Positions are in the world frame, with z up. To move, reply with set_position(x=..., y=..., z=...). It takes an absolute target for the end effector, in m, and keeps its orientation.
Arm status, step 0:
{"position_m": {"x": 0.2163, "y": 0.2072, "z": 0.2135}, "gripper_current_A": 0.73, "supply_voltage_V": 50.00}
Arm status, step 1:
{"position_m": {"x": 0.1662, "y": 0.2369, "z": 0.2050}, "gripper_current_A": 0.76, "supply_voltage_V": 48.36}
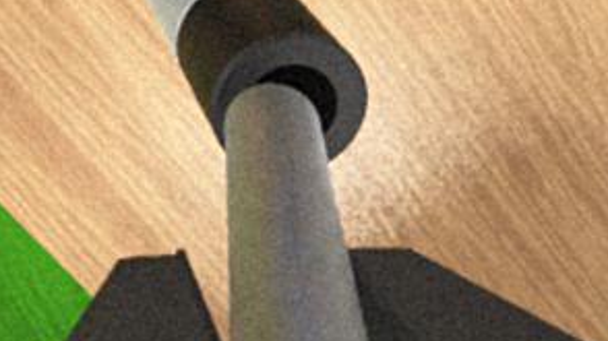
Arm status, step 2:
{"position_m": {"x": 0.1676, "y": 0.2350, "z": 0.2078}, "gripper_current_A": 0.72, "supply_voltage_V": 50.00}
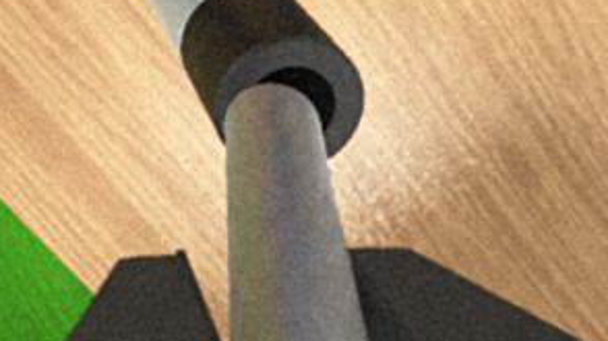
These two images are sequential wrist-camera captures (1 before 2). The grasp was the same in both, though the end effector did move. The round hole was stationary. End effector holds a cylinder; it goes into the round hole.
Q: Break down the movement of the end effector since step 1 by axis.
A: {"x": 0.0014, "y": -0.0019, "z": 0.0028}

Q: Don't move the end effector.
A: set_position(x=0.1676, y=0.2350, z=0.2078)
